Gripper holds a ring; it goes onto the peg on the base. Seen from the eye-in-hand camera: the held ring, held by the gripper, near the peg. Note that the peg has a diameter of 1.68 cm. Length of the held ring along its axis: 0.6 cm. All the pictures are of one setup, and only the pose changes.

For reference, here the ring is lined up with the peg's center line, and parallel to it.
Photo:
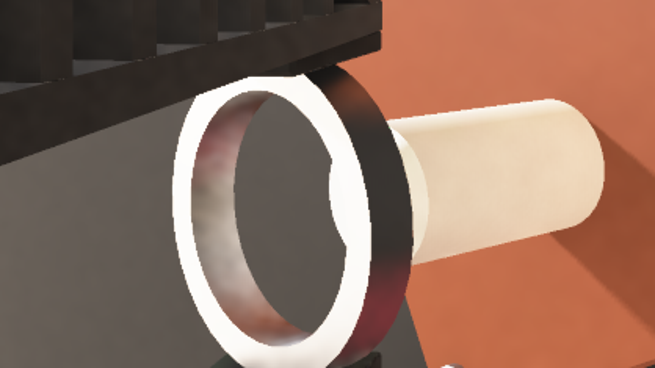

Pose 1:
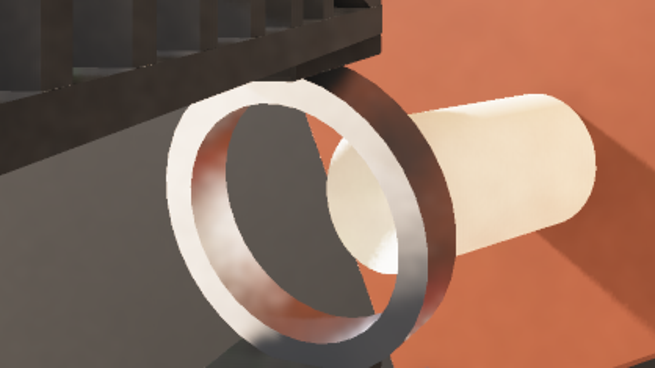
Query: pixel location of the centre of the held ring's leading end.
(322, 203)
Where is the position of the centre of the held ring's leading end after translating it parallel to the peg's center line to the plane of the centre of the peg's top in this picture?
(349, 196)

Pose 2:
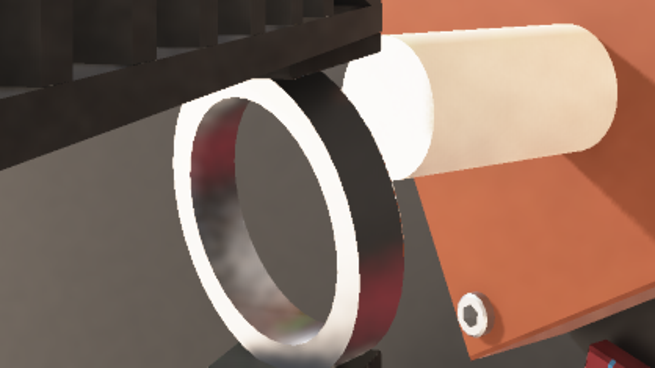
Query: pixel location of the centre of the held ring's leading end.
(304, 204)
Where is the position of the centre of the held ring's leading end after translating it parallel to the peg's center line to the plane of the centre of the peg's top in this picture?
(394, 189)

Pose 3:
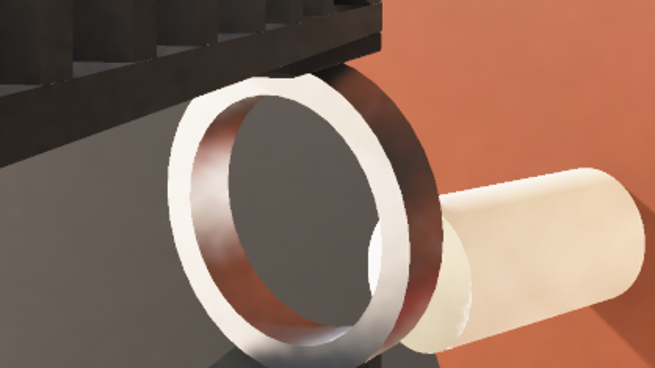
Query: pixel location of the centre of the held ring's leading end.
(317, 205)
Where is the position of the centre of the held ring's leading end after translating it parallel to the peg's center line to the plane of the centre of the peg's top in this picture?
(389, 192)
